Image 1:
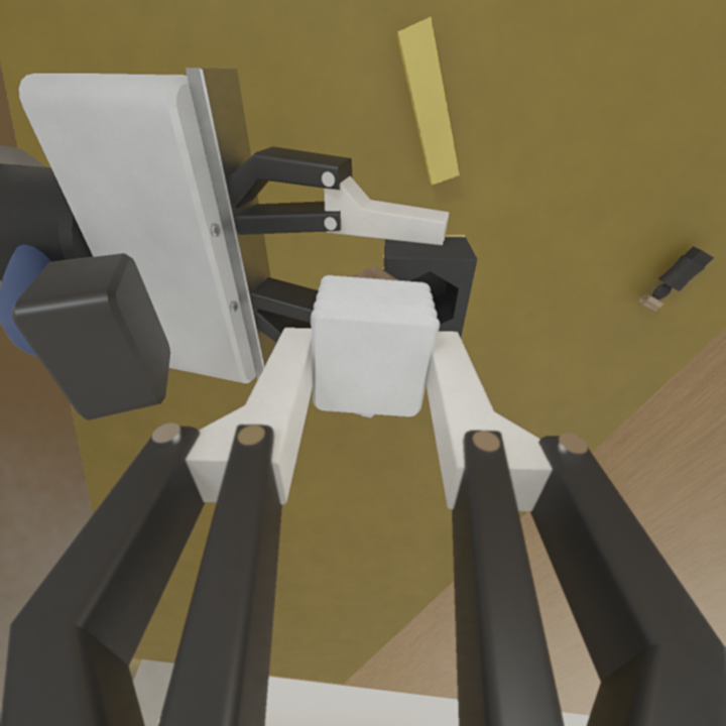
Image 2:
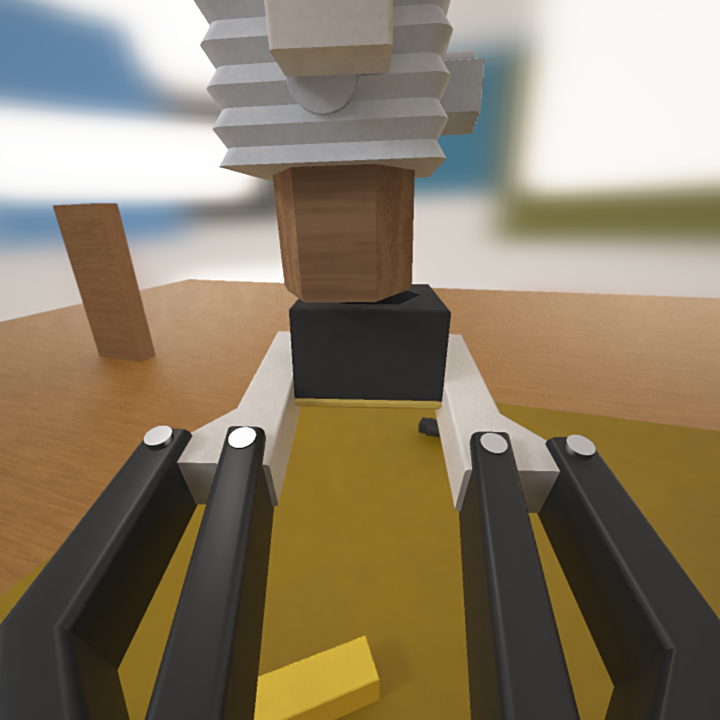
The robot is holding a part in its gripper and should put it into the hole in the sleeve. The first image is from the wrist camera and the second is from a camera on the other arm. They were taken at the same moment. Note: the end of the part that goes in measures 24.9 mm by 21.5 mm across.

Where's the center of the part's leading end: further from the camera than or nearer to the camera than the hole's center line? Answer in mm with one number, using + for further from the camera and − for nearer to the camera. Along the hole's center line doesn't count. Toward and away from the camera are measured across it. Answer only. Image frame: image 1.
-7.4
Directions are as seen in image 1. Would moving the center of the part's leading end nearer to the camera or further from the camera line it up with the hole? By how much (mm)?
7.4 mm further
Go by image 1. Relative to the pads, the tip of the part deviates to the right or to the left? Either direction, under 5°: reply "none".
none
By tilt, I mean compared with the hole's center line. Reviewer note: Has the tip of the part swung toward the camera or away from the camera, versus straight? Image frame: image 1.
The tip has swung 2° away from the camera.
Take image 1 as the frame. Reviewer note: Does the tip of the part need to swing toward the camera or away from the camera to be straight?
The tip needs to swing 2° toward the camera.
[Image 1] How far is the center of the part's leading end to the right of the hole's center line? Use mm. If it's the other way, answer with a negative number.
-18.8
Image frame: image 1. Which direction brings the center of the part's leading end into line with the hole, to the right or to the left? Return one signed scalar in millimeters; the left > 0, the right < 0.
-18.8
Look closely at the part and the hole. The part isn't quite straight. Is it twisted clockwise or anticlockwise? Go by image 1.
clockwise
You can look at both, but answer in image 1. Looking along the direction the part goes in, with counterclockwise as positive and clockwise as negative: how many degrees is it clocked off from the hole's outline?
-4°
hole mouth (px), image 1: (426, 303)
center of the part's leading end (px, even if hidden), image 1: (372, 298)
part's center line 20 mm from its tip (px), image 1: (371, 328)
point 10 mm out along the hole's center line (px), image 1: (429, 317)
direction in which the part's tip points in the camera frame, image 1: [0.02, -0.58, 0.81]
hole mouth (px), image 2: (370, 294)
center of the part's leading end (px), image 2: (347, 290)
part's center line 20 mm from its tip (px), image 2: (342, 175)
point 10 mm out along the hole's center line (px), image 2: (370, 252)
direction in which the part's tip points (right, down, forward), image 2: [0.03, 0.93, 0.36]
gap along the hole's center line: 4.9 mm
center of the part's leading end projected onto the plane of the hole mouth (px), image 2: (347, 314)
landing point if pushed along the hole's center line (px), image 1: (372, 291)
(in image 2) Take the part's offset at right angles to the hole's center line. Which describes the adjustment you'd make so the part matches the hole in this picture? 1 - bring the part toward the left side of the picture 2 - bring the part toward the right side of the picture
2
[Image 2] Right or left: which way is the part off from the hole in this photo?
It's off to the left.
